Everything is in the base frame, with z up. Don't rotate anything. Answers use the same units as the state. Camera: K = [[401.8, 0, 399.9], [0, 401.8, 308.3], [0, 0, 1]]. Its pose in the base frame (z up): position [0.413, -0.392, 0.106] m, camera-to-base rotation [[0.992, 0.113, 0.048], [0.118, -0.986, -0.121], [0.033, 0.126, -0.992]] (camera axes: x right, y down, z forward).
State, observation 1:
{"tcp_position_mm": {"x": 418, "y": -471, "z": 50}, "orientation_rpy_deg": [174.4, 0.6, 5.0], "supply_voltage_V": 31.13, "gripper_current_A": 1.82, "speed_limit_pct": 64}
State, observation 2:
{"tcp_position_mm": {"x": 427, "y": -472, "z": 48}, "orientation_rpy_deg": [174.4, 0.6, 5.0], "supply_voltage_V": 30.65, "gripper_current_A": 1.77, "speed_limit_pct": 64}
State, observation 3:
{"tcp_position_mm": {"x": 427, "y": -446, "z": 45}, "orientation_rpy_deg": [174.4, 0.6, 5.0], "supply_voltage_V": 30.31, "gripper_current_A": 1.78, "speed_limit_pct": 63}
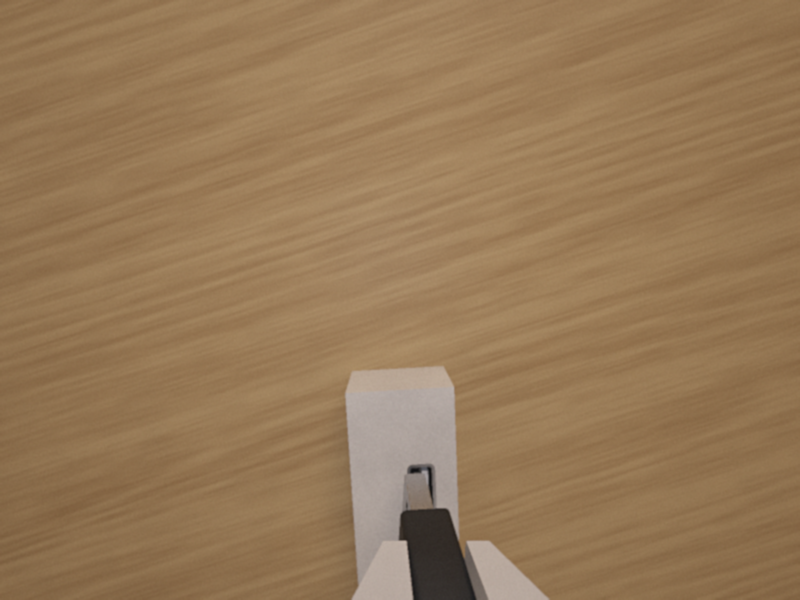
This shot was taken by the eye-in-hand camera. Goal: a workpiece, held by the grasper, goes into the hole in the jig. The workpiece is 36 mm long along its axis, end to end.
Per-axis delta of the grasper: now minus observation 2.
{"x": 0, "y": 26, "z": -3}
